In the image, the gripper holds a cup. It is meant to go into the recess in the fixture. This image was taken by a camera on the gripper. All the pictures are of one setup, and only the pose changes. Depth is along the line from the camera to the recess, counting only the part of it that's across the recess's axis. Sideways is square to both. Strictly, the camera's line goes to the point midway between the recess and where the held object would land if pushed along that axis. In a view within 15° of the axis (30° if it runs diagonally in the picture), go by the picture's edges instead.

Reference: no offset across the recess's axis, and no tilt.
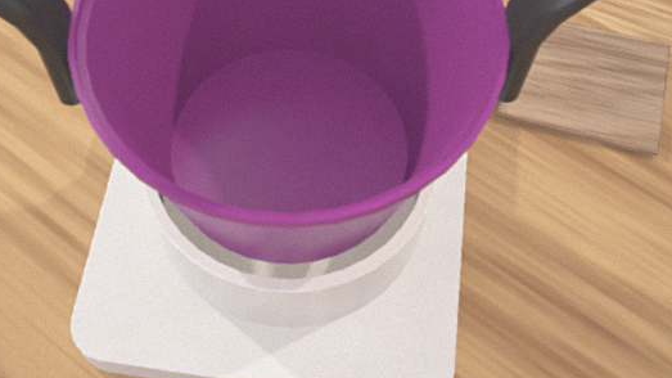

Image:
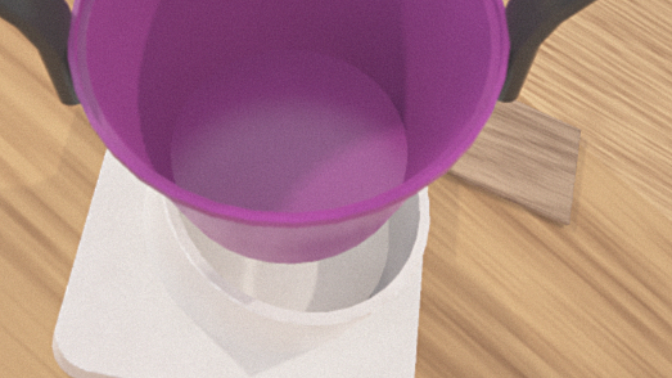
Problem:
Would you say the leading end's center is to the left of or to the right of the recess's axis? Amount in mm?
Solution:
6.9 mm left
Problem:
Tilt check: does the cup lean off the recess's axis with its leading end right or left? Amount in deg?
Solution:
16 degrees right
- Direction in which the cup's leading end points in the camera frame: [0.01, 0.47, 0.88]

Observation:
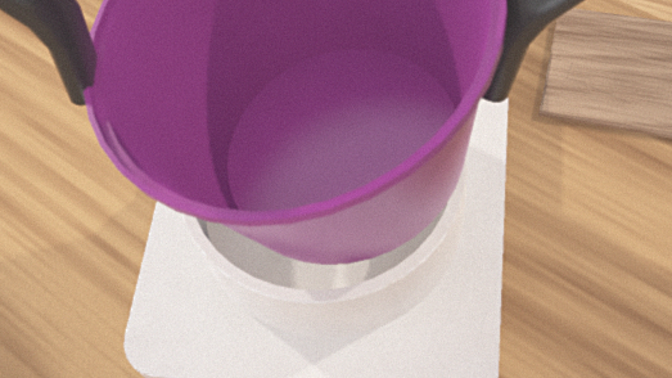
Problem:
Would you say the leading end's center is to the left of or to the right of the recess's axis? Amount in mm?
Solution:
5.2 mm right
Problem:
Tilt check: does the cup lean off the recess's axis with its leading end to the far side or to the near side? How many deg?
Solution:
2 degrees to the near side
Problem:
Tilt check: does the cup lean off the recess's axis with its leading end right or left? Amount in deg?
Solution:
8 degrees right
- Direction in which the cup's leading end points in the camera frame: [0.28, 0.47, 0.84]
